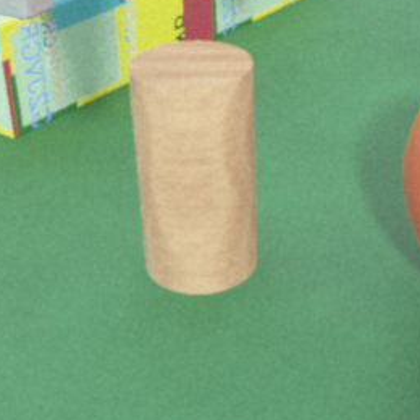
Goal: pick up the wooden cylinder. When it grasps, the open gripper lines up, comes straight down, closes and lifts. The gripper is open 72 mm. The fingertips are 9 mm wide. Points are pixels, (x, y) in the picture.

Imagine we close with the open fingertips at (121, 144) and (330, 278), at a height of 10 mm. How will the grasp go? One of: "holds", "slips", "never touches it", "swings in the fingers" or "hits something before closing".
holds
